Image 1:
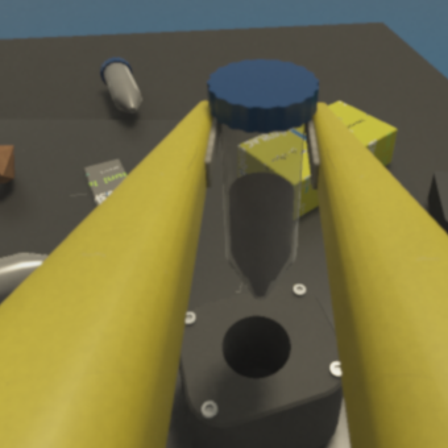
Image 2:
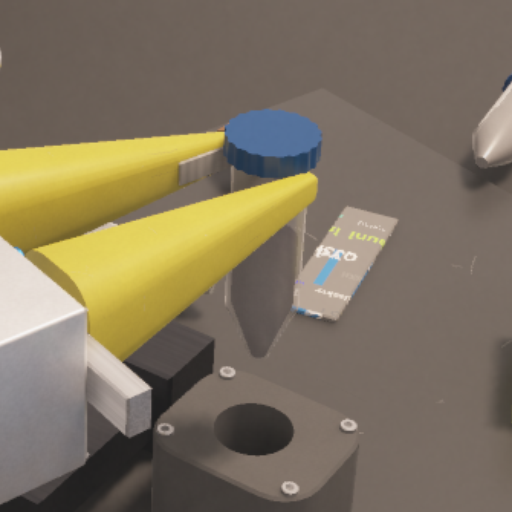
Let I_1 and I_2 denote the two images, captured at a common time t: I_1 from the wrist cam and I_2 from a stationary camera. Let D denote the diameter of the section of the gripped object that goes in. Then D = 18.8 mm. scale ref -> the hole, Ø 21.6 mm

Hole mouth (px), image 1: [256, 345]
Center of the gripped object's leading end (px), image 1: [260, 293]
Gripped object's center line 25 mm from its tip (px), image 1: [261, 227]
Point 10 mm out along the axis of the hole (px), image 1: [256, 324]
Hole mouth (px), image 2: [253, 428]
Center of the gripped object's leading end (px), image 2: [258, 355]
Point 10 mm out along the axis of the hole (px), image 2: [255, 399]
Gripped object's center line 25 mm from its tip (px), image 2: [263, 275]
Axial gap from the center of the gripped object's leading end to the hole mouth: 25.5 mm
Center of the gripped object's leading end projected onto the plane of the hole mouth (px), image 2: [252, 432]
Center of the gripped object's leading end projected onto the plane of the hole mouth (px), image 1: [259, 348]
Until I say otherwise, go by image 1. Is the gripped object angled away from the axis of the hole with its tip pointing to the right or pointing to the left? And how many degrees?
0°
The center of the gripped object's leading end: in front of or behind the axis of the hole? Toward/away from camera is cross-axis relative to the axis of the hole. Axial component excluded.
In front
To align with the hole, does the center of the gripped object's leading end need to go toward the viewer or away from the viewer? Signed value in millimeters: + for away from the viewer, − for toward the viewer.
1.1
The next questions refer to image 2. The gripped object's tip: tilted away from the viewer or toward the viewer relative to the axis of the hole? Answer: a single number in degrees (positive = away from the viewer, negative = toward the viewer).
0
